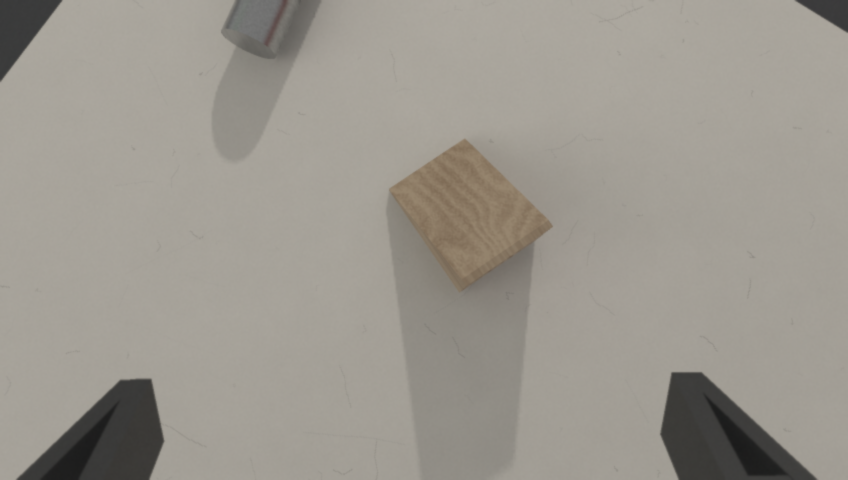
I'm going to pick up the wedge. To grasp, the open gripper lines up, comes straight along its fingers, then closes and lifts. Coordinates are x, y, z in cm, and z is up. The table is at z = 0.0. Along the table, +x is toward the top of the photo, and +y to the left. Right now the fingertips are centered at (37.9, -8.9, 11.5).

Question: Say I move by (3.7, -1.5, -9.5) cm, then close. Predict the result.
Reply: It's held firmly, and lifts cleanly.

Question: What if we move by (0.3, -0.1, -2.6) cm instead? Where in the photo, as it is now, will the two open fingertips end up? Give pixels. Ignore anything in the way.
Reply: (213, 375) and (618, 370)

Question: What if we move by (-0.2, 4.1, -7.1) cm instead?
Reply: (76, 389) and (380, 385)
